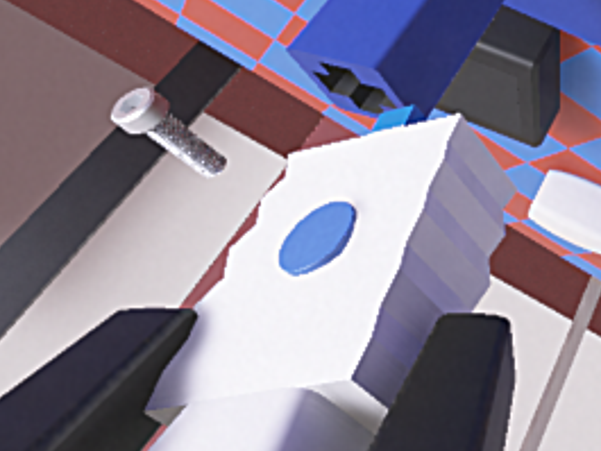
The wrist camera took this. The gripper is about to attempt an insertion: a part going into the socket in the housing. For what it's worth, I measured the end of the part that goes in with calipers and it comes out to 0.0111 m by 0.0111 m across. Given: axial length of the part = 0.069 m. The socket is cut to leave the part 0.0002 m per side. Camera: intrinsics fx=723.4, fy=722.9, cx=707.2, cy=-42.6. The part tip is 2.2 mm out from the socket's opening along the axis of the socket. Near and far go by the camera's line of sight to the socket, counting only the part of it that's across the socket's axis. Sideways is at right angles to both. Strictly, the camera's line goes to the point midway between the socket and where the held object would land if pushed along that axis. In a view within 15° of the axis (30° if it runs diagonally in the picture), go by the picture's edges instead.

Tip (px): (421,135)
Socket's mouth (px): (355,90)
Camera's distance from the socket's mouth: 10.7 cm
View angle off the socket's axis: 72 deg
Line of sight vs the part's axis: 53 deg
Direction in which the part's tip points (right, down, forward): [0.02, -0.57, 0.82]
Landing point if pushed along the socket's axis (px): (431,121)
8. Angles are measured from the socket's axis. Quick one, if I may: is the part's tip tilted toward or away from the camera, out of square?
Away
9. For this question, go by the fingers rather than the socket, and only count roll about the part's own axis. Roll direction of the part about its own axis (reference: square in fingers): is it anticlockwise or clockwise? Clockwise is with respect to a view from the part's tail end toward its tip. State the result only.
Anticlockwise
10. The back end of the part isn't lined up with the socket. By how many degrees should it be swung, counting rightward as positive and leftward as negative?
-6°
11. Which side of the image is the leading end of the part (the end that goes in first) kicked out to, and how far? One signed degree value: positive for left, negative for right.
6°
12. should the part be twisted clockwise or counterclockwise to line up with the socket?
clockwise
